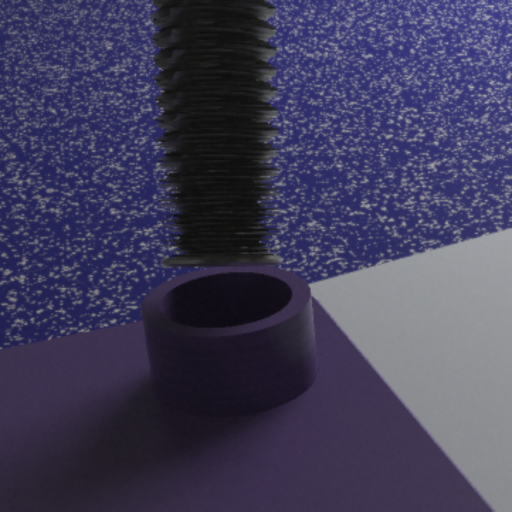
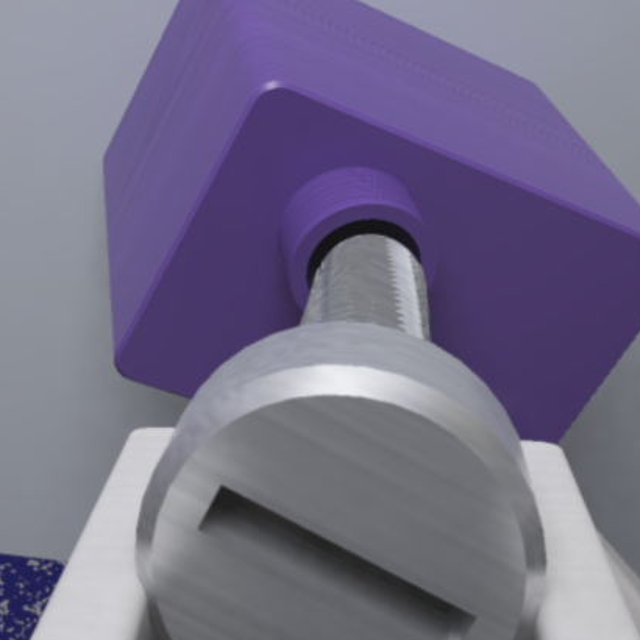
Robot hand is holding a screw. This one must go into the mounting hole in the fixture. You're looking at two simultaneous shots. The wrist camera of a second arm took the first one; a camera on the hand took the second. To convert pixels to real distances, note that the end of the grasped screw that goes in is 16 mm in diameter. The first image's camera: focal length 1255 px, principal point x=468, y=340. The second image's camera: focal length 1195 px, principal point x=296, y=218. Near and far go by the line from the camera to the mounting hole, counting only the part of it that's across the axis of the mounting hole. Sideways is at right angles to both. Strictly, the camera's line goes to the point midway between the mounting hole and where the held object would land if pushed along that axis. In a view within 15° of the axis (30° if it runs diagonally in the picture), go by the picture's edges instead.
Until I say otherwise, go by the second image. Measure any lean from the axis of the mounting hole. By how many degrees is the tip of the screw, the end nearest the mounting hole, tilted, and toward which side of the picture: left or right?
7° to the right
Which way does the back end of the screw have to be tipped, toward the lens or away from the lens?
Away from the lens
